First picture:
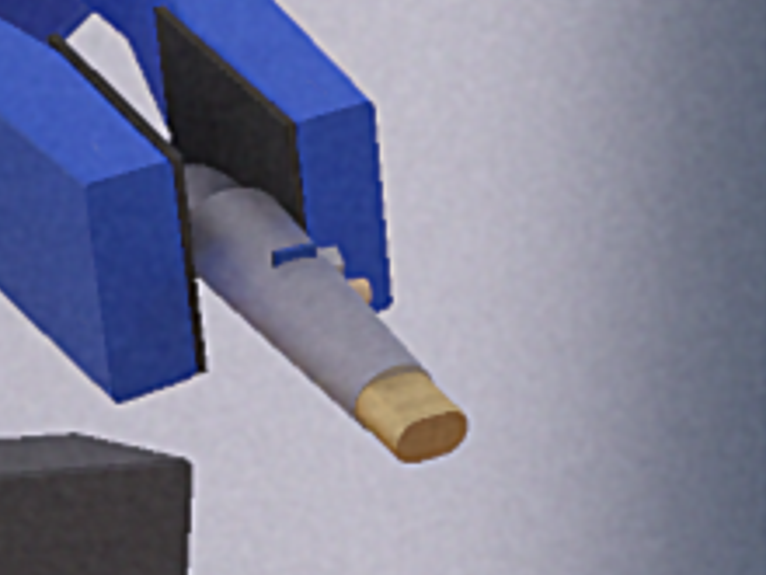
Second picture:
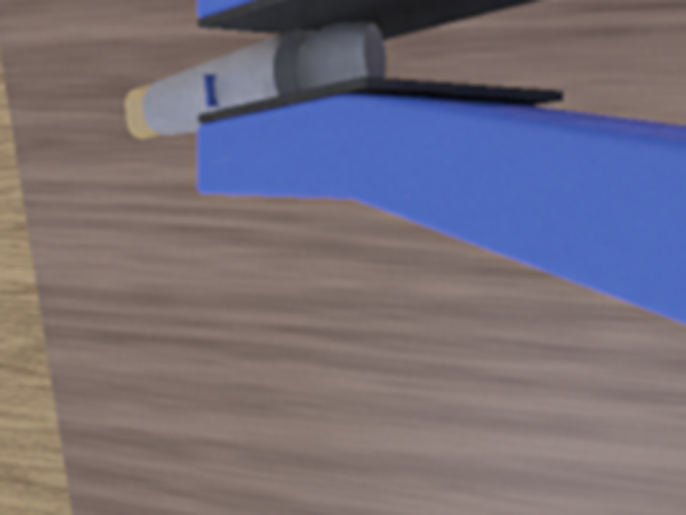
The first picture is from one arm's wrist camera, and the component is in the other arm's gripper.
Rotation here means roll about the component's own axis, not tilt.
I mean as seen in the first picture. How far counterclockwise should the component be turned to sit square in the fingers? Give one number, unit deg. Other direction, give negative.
6
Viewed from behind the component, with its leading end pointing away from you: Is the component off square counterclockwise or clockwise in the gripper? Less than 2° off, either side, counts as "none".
Counterclockwise
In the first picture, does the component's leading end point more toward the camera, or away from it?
Toward
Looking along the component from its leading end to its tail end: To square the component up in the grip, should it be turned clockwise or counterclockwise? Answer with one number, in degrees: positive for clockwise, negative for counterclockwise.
-6
